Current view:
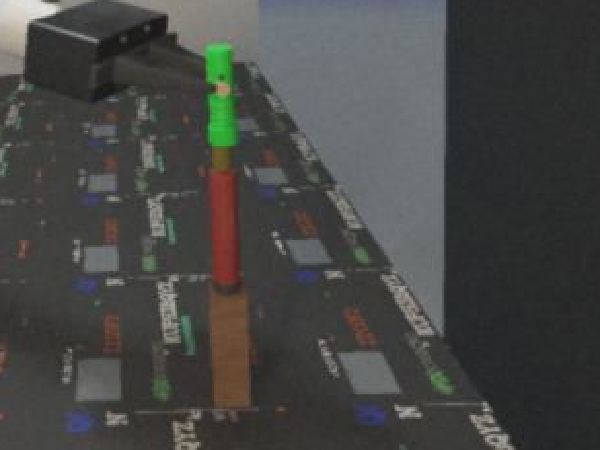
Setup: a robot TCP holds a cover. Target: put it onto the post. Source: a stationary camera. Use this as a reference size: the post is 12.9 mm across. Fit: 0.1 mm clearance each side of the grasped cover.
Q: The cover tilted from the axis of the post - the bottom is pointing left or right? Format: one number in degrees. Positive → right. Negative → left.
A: 1
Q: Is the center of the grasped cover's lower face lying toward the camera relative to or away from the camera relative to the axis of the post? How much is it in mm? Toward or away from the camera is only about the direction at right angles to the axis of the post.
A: Can't tell exactly from this view: somewhere between 4.0 mm toward and 13.0 mm away. A closer look or another angle would help.
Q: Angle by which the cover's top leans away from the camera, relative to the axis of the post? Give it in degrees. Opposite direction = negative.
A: -2
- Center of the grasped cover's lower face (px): [224, 141]
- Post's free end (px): [221, 145]
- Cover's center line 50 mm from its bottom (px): [220, 70]
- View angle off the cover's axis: 69°
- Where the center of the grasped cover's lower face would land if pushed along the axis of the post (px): [224, 145]
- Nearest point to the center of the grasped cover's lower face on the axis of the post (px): [221, 142]
